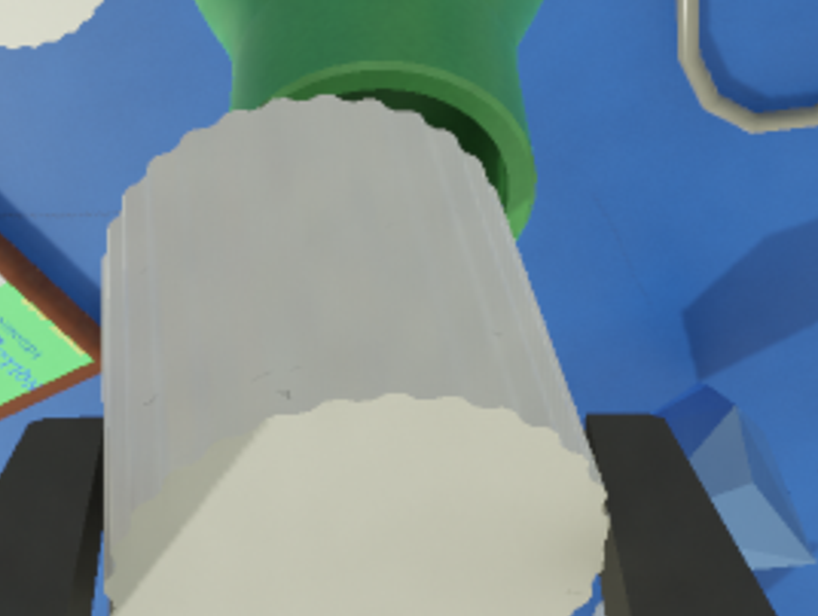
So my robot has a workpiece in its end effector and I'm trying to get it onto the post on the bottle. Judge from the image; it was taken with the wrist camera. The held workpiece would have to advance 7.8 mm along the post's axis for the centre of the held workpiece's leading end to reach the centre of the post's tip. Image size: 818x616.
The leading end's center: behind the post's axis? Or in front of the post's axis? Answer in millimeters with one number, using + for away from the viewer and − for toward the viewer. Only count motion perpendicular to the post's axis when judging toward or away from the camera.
0
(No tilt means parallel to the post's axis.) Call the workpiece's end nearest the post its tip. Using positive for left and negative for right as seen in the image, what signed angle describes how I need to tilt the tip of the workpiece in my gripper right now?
-8°
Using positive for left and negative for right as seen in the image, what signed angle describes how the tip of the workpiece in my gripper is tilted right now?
8°
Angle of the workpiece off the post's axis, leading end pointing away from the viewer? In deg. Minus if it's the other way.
0
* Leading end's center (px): (306, 260)
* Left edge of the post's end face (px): (228, 195)
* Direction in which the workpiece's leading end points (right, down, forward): [-0.14, -0.55, 0.82]
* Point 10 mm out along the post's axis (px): (382, 278)
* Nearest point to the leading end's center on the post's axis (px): (382, 258)
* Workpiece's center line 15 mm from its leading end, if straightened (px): (302, 407)
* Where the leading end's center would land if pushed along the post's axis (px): (307, 196)
